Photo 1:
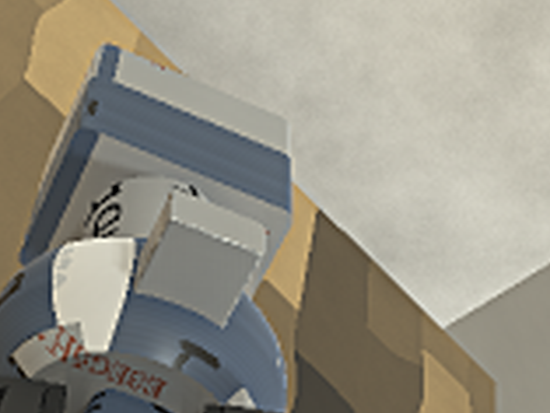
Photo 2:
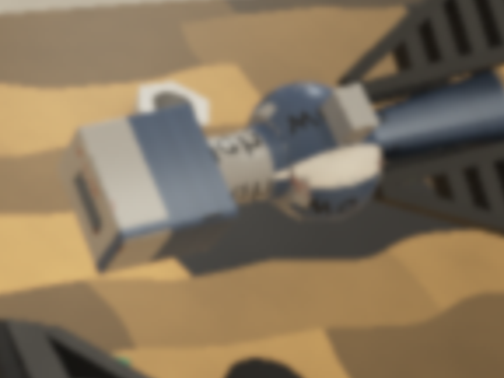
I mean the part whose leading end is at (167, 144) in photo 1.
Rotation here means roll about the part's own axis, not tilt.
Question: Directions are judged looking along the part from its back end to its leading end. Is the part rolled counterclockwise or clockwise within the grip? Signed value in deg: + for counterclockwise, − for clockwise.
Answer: -17
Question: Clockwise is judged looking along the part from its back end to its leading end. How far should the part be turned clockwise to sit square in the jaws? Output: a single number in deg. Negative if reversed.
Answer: -17
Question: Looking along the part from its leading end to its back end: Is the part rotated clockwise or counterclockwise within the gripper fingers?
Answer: Counterclockwise
